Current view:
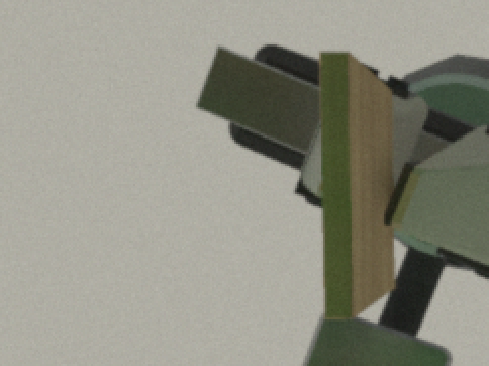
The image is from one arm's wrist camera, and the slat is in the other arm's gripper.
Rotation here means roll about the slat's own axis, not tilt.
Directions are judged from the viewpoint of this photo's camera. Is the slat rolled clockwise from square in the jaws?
No
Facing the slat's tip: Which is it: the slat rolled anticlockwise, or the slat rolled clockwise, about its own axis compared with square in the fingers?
Anticlockwise
